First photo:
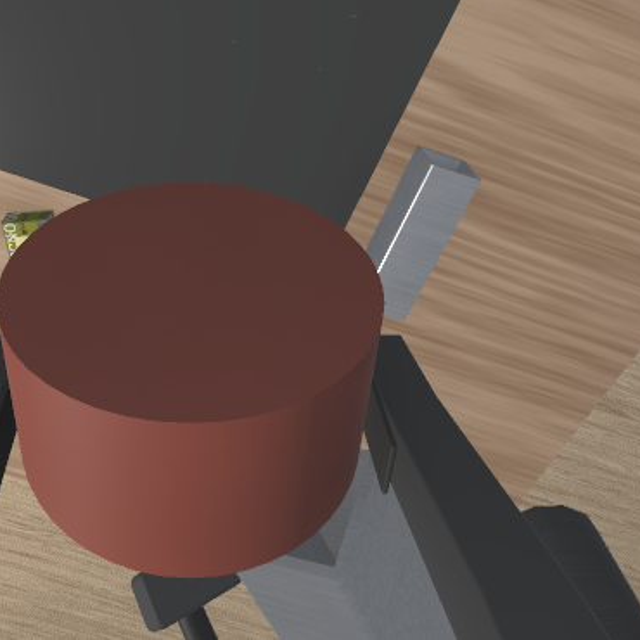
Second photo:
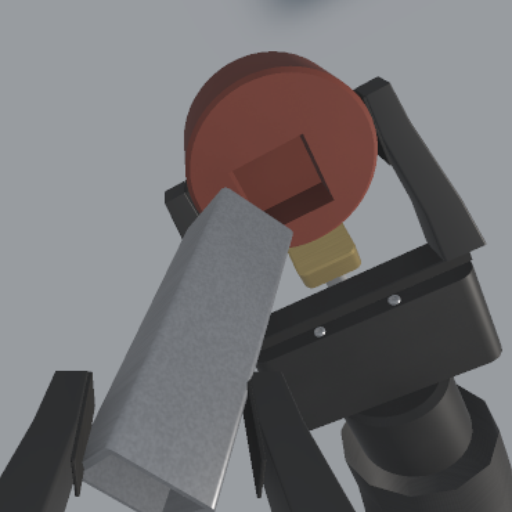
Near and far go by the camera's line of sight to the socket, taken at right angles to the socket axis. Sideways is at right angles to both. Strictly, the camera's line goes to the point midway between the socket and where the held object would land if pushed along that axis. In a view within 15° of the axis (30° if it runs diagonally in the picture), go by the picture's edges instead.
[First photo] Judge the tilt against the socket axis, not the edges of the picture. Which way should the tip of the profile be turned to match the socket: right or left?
Right

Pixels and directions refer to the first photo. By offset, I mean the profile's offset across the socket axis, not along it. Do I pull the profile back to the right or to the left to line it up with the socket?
left
